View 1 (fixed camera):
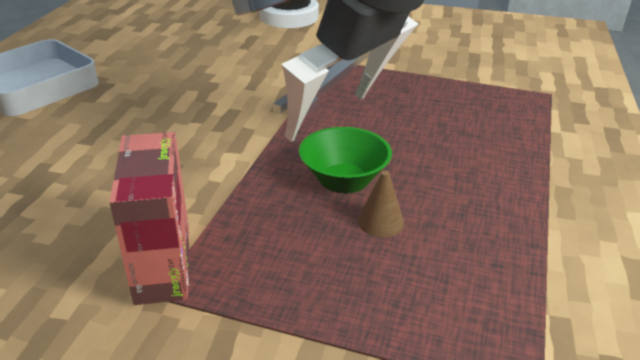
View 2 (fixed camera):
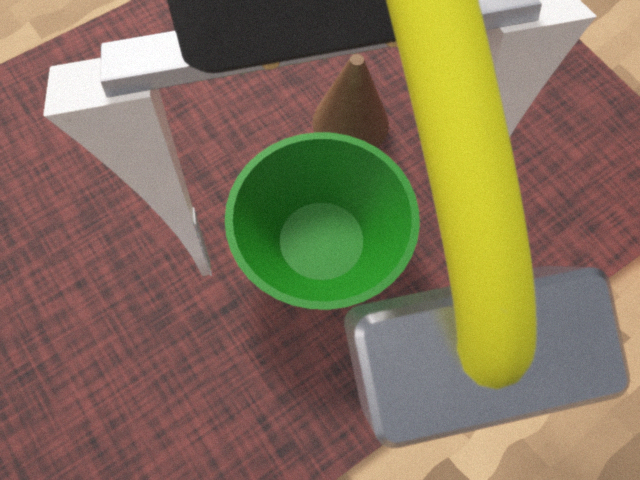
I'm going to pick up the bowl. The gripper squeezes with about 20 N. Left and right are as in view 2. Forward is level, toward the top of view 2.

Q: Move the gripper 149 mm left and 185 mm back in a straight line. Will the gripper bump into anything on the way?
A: No
